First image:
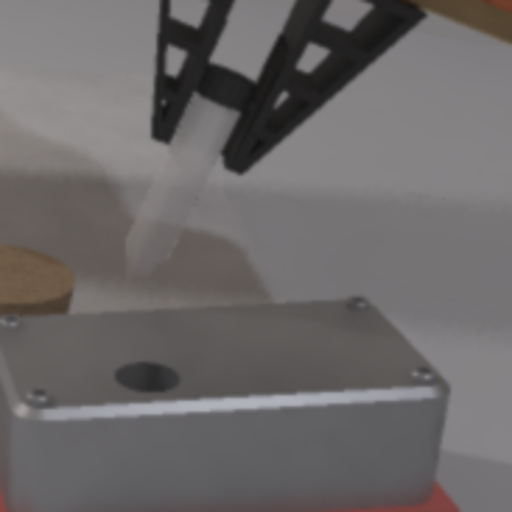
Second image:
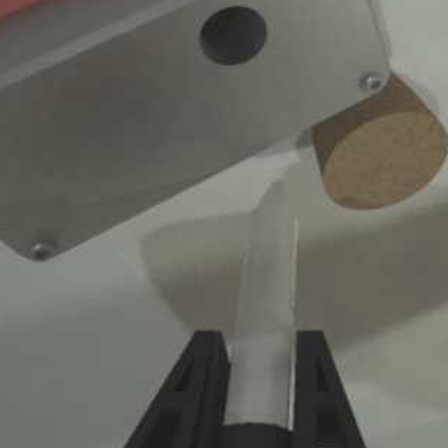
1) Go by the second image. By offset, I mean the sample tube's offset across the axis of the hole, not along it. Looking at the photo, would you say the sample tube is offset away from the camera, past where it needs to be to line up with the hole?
Yes
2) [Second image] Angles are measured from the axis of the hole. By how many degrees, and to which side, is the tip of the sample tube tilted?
21.2° to the right
